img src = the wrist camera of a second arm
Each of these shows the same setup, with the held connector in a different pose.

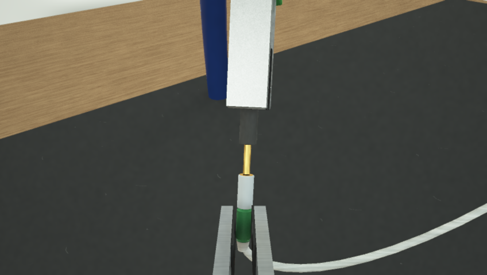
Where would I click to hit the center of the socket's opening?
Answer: [246, 174]

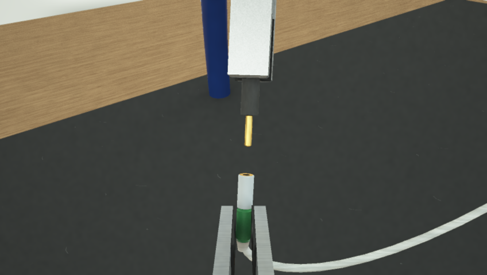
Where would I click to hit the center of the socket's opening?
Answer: [246, 174]

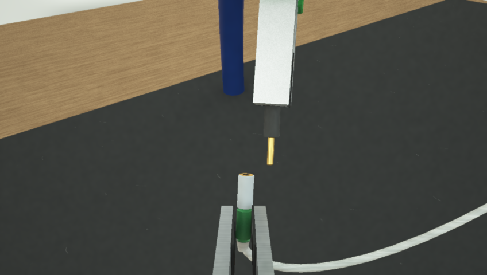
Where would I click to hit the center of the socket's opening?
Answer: [246, 174]

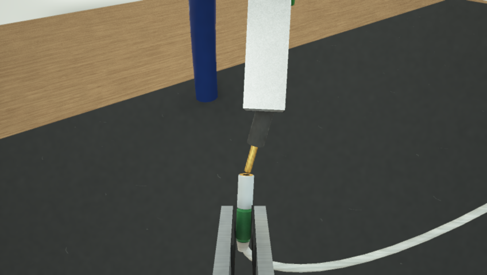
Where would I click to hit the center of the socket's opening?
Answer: [246, 174]

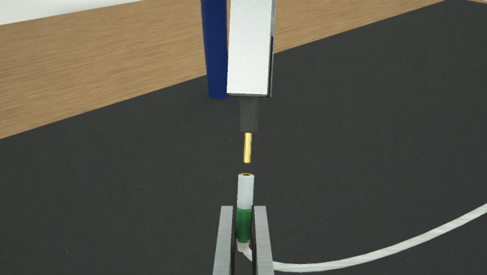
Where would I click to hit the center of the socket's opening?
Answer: [246, 174]

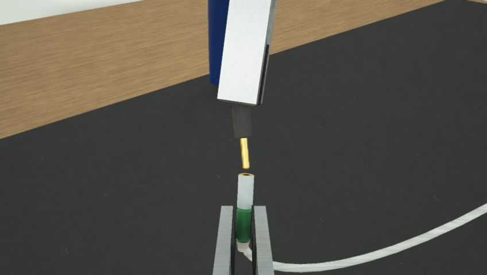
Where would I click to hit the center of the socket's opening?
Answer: [246, 174]
